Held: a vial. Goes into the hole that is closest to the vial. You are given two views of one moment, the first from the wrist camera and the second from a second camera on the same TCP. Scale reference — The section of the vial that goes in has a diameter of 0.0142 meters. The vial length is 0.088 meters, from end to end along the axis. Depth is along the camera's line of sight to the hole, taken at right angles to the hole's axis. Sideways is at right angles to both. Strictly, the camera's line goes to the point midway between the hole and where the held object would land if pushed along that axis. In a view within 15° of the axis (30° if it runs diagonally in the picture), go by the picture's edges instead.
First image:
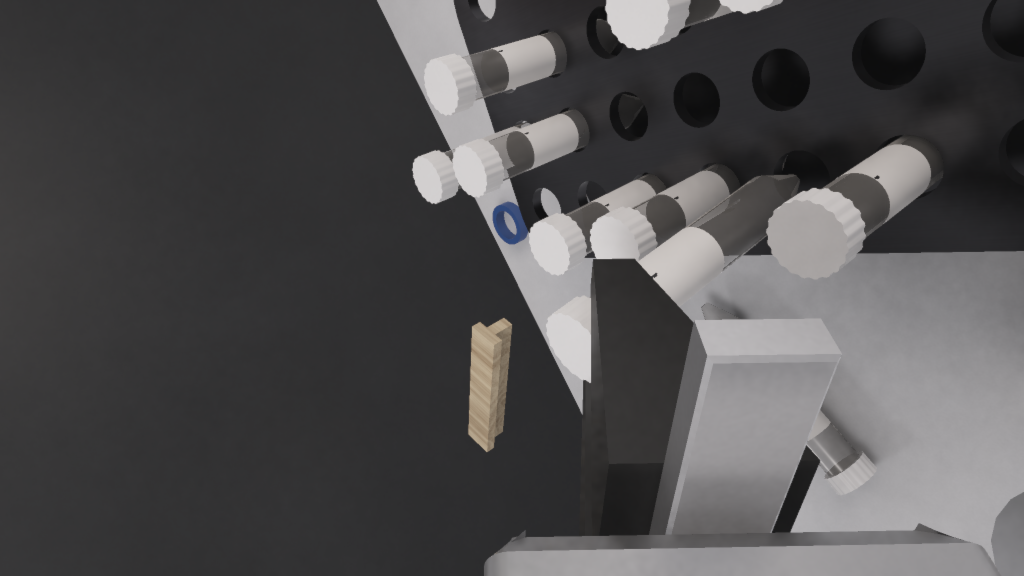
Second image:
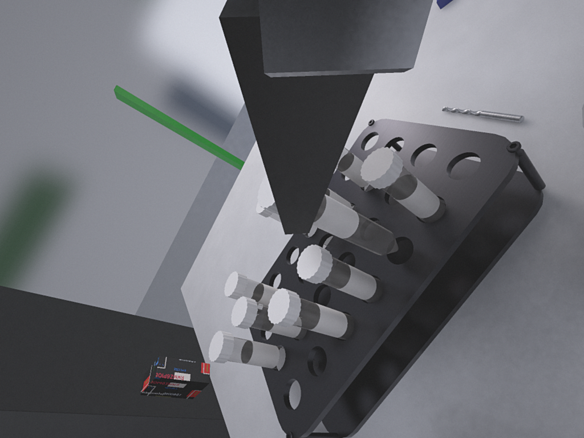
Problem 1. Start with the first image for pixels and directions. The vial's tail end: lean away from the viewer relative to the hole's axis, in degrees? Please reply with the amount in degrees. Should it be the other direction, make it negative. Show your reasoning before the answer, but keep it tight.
Tip at (793, 180)
50 mm back along its center line: (682, 265)
If it were straight, that would be at (684, 247)
The difference has a component of 12.2 px away from the viewer
At about 3.09 px/mm, that's 12.2 / 3.09 = 3.9 mm
Its tail end leans asin(3.9 / 50) = 4° that way, so its tip points toward the viewer
Answer: 4
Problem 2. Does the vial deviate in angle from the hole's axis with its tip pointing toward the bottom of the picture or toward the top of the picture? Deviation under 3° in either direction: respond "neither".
up
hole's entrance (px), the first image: (800, 179)
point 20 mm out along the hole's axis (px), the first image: (761, 203)
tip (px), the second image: (395, 248)
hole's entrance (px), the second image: (399, 250)
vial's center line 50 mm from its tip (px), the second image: (337, 219)
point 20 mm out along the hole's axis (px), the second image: (378, 237)
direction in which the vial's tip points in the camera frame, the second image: [0.75, 0.33, 0.58]
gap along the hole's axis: 2.9 mm
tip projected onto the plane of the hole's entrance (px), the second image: (398, 250)
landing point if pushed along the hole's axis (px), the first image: (799, 177)
